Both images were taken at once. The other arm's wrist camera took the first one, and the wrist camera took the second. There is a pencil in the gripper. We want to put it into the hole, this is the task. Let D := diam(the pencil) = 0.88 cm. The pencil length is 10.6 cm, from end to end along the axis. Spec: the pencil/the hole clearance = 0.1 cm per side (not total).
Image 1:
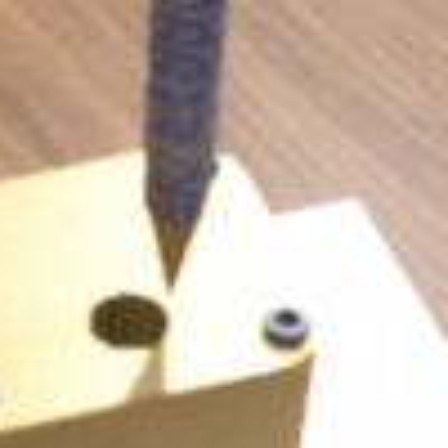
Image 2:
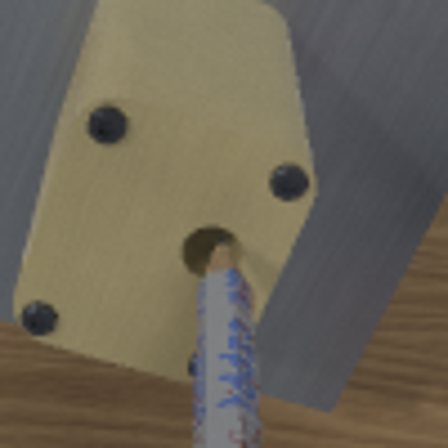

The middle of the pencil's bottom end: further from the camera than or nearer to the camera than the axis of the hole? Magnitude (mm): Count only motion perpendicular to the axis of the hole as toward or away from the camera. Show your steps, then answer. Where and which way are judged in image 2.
Image 2: leading end at (222, 238), hole at (212, 252)
Image 1: leading end at (169, 294), hole at (129, 321)
Let g be the gap along the axis, d the offset away from image 2's camera, and s the offset to the right in image 2
s ≈ 1.8 mm
In image 2 it looks -2.4 mm out along the axis: 0.55 g + 0.84 d - 0.01 s = -2.4
In image 1 it looks 3.5 mm out along the axis: 0.7 g - 0.47 d - 0.53 s = 3.5
Solving: g = 3.1 mm, d = -4.9 mm
Final answer: 4.9 mm nearer
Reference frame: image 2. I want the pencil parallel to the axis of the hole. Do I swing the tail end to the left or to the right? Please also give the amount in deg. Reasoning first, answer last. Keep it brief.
Leading end at (222, 238)
30 mm back along its center line: (225, 349)
If it were straight, that would be at (225, 349)
The difference has a component of 0.0 px to the right
At about 6.89 px/mm, that's 0.0 / 6.89 = 0.0 mm
Its tail end leans asin(0.0 / 30) = 0° that way
Final answer: 0 degrees
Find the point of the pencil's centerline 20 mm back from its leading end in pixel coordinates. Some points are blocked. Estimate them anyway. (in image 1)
(178, 171)
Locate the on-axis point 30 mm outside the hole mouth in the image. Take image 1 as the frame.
(137, 134)
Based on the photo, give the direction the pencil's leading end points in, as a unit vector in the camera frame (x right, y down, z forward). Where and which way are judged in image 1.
[0.06, 0.65, 0.76]
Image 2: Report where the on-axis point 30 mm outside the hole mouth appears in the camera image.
(213, 362)
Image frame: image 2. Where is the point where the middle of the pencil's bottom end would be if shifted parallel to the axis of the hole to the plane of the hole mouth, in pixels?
(222, 228)
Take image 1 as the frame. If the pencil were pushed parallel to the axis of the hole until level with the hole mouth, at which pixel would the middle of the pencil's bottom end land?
(168, 312)
